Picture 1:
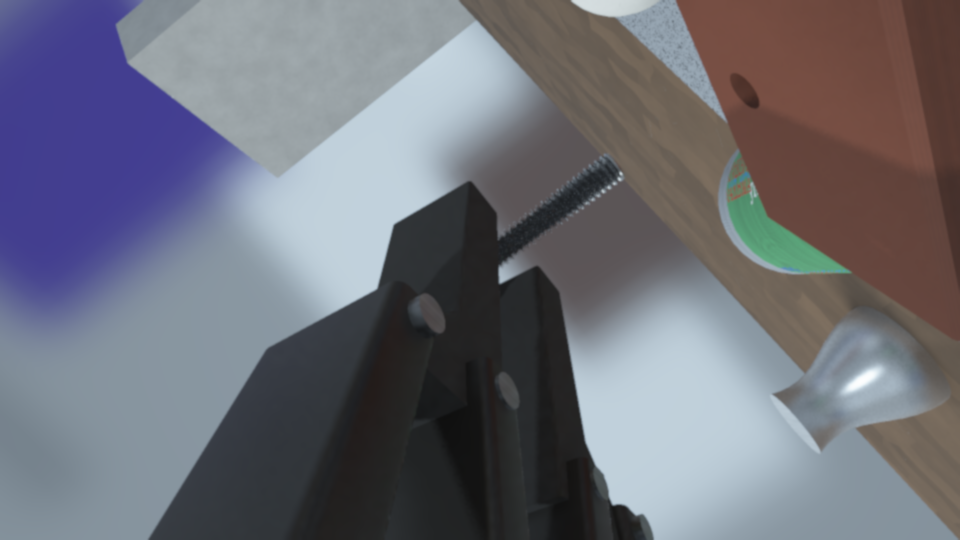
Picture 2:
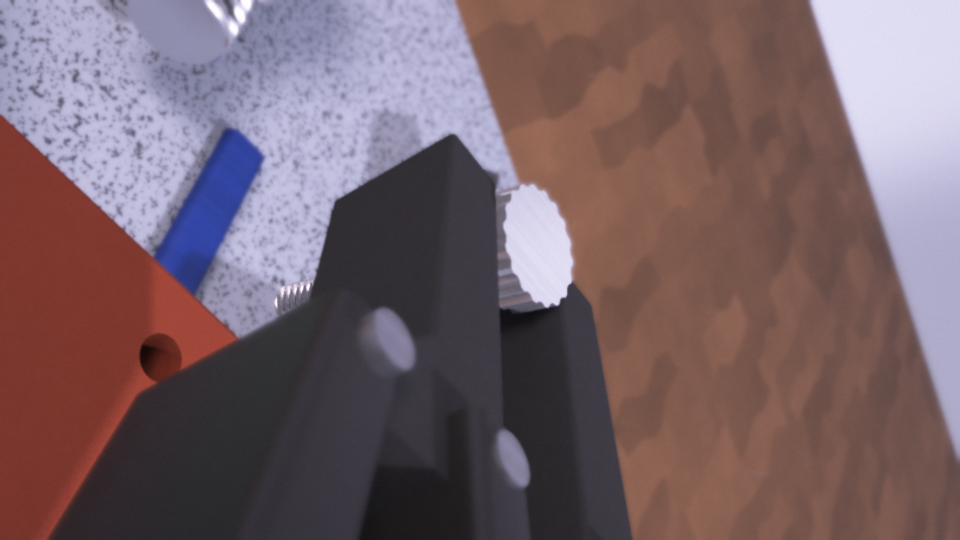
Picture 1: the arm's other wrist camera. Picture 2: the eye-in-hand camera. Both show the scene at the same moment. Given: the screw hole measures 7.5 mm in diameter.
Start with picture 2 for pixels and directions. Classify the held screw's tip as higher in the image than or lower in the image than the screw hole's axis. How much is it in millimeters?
higher, 2.7 mm
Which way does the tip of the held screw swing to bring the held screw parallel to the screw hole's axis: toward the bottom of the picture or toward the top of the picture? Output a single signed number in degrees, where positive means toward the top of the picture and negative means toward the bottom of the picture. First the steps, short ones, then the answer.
Tip at [289, 305]
30 mm back along its center line: [463, 263]
If it were straight, that would be at [462, 260]
The difference has a component of 3.0 px toward the bottom of the picture
At about 8.33 px/mm, that's 3.0 / 8.33 = 0.4 mm
Its rear end leans asin(0.4 / 30) = 1° that way, so its tip points toward the top of the picture
Answer: -1
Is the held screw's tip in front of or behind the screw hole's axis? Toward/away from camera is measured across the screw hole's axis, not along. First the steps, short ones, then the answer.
Picture 2: tip at [289, 305], screw hole at [161, 357]
Picture 1: tip at [615, 165], screw hole at [744, 90]
Let g be the gap along the axis, d the offset away from picture 2's camera, and s the offset downward in picture 2
s ≈ -2.7 mm
In picture 2 it looks 17.9 mm out along the axis: 0.61 g + 0.8 d + 0.01 s = 17.9
In picture 1 it looks 24.0 mm out along the axis: 0.93 g + 0.09 d - 0.35 s = 24.0
Solving: g = 24.4 mm, d = 3.8 mm
Answer: behind
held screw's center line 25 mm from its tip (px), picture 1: [505, 247]
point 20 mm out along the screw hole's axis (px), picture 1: [648, 162]
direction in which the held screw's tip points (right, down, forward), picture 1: [0.80, -0.59, -0.08]
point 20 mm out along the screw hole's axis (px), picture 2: [251, 335]
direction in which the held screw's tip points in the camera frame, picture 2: [-0.80, 0.19, 0.57]
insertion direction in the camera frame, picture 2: [-0.80, 0.20, 0.57]
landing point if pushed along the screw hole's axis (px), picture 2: [178, 334]
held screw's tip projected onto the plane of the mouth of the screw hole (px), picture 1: [727, 81]
